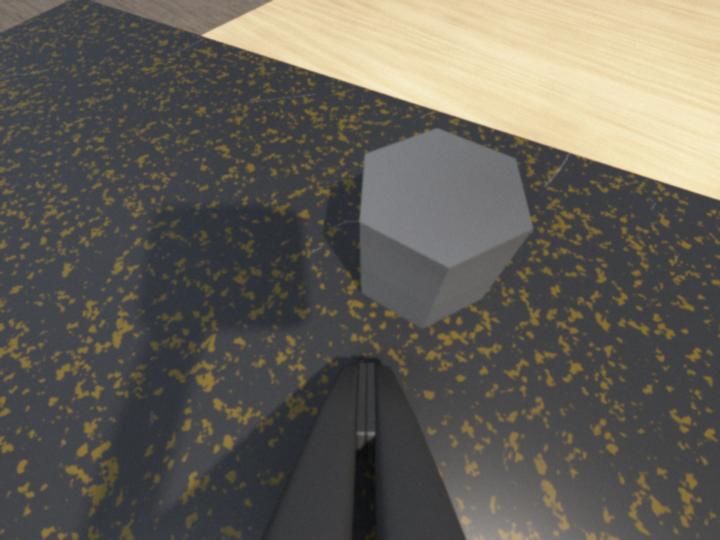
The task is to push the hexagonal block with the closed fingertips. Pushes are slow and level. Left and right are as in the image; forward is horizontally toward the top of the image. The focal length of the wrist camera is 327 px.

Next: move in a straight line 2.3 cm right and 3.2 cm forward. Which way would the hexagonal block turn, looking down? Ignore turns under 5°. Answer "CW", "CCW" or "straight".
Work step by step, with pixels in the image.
The push goes from (366, 375) to (428, 283).
In the image, it goes mostly up.
The center of mass is at (429, 233). Projected to the push's height, it's at (421, 260).
The push's line passes right of the center of mass.
Pushing up, right of the center of mass, turns it counterclockwise.
Answer: CCW

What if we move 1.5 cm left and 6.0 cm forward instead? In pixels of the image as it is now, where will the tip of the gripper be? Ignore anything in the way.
(328, 222)
